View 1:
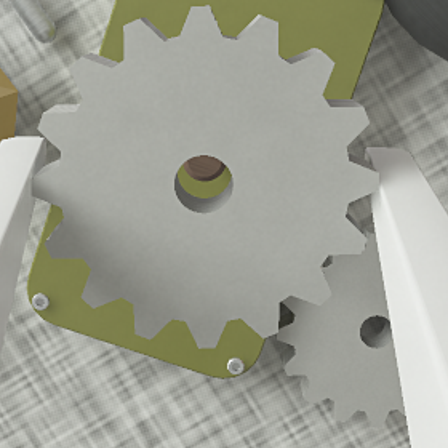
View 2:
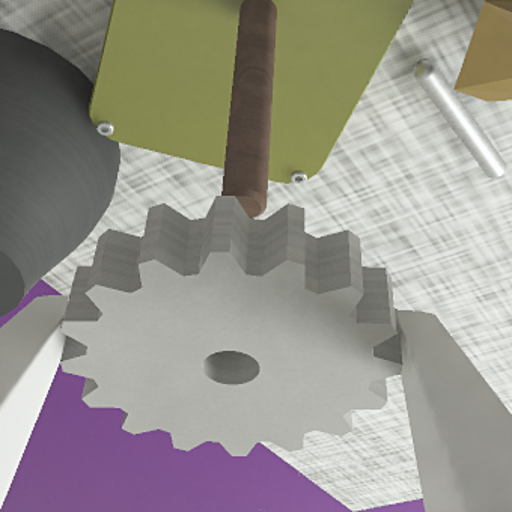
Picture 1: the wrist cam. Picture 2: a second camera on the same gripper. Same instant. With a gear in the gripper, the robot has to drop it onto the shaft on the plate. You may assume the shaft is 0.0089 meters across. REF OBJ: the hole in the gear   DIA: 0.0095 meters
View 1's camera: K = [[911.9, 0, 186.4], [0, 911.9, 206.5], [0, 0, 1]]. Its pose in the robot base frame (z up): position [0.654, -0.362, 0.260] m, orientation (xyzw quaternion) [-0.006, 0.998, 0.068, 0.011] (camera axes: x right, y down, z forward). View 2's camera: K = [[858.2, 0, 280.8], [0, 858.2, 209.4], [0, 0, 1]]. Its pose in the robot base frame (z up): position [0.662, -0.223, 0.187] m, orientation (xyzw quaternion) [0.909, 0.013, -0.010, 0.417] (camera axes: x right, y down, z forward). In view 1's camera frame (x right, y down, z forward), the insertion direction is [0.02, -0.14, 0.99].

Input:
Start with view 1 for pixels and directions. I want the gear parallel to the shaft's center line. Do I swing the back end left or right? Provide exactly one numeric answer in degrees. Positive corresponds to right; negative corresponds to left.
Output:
1
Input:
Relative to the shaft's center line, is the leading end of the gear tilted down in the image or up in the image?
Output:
Up
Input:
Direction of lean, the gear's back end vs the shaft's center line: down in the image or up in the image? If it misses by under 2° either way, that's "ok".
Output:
Down
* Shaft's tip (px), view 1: [204, 159]
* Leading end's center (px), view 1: [204, 171]
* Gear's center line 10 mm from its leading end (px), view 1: [203, 182]
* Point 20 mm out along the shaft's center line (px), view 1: [204, 169]
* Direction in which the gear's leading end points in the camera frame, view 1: [0.03, -0.22, 0.98]
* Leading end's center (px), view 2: [235, 312]
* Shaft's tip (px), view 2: [243, 208]
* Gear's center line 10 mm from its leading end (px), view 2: [231, 360]
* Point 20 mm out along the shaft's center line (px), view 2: [236, 294]
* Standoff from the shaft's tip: 23.8 mm
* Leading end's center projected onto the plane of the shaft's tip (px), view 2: [243, 208]
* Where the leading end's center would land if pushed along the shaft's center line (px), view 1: [204, 159]
